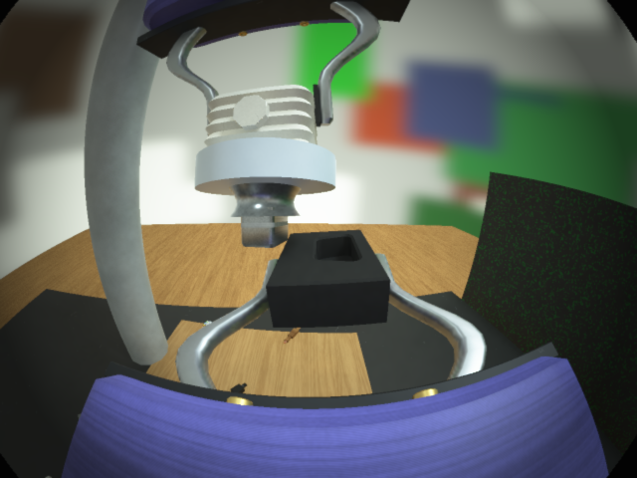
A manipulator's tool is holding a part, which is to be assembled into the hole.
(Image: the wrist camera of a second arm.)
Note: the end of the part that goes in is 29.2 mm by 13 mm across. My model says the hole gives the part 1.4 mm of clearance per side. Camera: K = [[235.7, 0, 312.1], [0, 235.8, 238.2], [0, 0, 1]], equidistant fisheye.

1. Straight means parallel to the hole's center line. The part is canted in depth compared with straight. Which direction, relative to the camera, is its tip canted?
Toward the camera
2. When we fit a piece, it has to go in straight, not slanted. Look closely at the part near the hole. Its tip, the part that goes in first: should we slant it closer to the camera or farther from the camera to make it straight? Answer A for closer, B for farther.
B
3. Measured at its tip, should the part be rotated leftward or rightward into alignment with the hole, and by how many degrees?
Rightward, 4.4°
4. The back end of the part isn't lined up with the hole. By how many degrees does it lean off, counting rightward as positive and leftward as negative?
+4.4°
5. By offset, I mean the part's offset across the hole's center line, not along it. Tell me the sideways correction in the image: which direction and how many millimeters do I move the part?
Right, 27.1 mm
